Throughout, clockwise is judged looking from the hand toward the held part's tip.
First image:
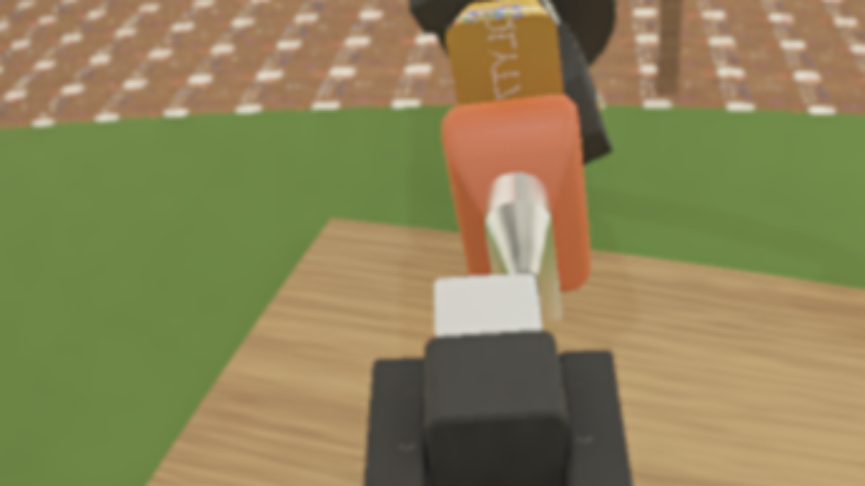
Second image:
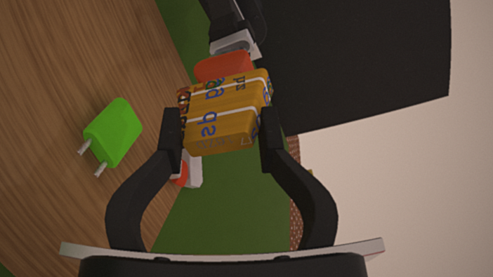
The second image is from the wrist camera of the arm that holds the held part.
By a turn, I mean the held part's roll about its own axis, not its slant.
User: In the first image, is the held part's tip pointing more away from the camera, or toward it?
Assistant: toward
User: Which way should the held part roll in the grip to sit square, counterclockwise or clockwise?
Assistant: clockwise
